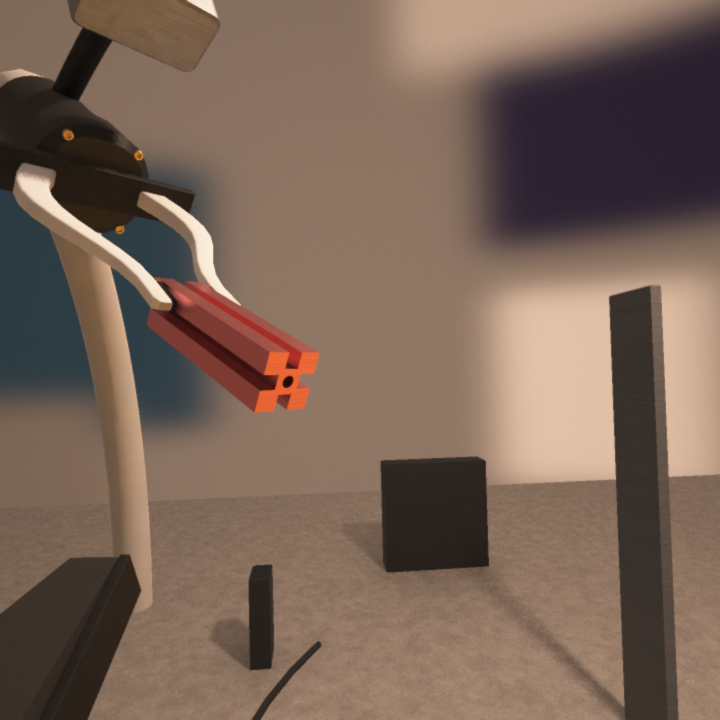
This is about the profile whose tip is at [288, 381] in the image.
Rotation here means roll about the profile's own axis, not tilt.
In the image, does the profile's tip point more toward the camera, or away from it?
toward
